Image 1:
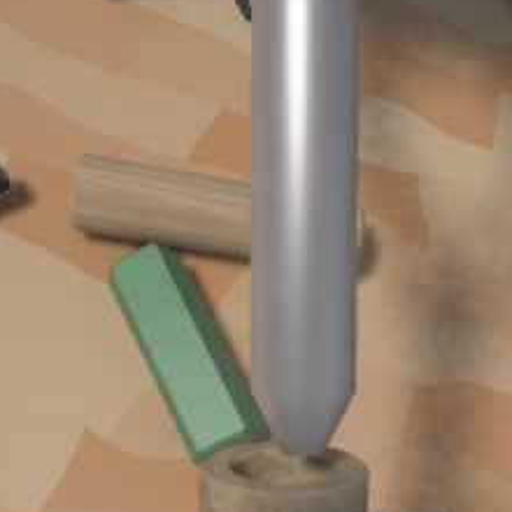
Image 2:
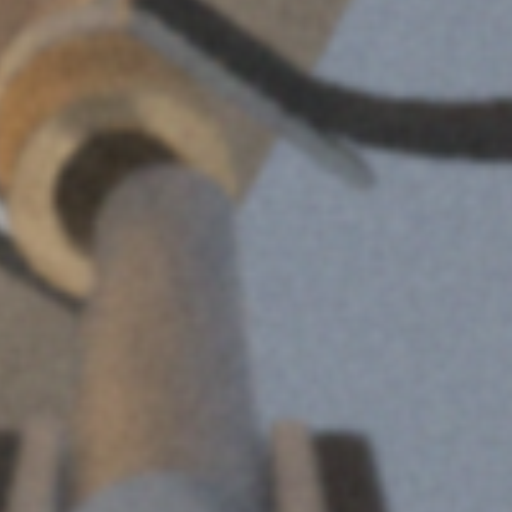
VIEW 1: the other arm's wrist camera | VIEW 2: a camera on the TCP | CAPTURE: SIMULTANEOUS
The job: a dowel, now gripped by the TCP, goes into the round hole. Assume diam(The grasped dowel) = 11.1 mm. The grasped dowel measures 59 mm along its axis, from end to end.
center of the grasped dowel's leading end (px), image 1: [303, 454]
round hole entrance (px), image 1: [284, 464]
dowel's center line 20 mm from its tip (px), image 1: [304, 263]
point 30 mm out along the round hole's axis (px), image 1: [291, 182]
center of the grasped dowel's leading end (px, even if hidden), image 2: [169, 207]
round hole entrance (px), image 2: [122, 196]
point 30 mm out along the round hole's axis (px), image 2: [181, 371]
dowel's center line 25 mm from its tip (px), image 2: [168, 322]
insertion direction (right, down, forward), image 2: [-0.20, -0.34, 0.92]
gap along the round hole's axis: 2.2 mm
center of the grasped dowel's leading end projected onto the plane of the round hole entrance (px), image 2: [165, 197]
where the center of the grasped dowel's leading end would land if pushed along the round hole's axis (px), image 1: [302, 473]
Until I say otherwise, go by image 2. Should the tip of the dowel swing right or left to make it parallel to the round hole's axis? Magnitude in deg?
7° left
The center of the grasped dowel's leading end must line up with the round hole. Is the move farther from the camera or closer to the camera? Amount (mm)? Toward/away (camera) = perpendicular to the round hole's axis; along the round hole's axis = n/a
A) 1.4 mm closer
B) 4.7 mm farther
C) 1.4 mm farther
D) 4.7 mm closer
A
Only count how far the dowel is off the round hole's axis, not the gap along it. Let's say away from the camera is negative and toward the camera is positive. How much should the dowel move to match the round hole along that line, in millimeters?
+1.4 mm
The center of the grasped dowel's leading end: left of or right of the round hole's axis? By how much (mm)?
3.2 mm right
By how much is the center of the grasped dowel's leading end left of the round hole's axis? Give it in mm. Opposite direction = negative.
-3.2
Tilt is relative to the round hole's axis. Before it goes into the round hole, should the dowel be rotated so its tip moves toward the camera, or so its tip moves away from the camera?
It should be rotated so its tip moves toward the camera.
